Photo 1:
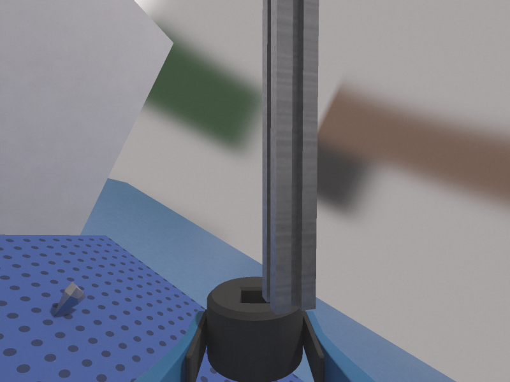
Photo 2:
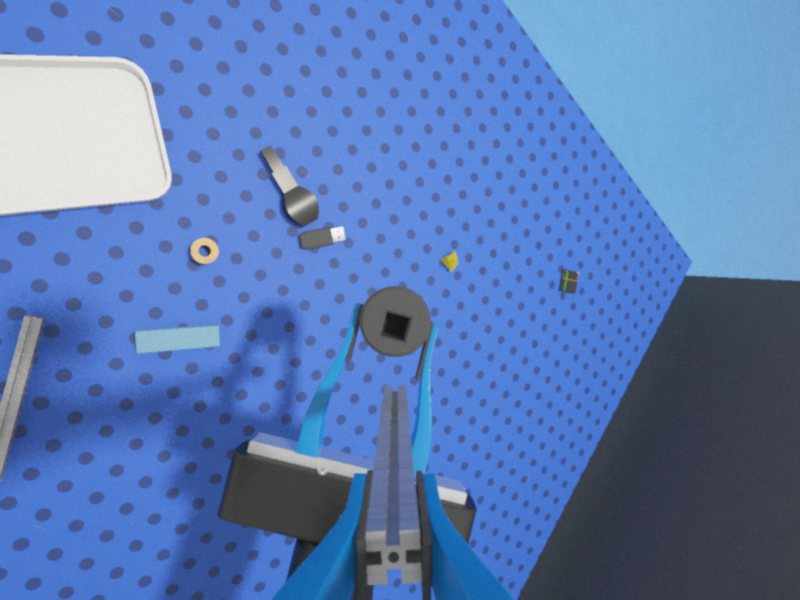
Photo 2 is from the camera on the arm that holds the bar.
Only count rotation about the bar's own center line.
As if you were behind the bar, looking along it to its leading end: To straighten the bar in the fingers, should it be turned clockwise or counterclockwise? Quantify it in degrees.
3° clockwise
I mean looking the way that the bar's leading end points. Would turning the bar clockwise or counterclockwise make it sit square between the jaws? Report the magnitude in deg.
3° clockwise
